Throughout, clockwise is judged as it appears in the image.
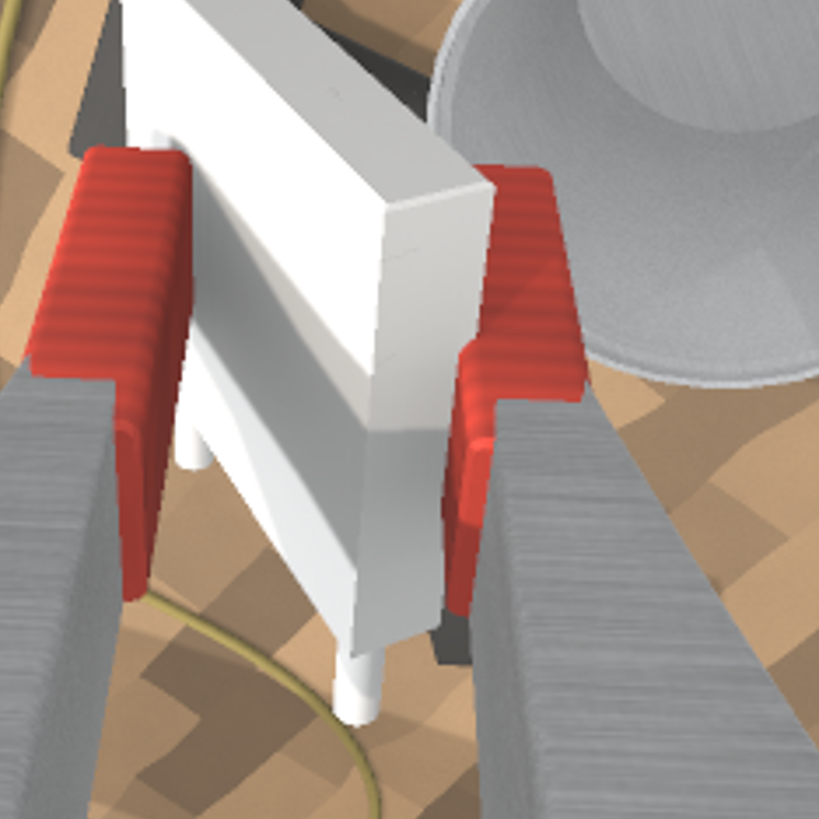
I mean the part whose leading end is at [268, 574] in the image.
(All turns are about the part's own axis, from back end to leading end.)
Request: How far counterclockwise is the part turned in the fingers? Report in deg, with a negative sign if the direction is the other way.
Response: 28
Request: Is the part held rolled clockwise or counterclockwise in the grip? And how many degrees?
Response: 28 degrees counterclockwise
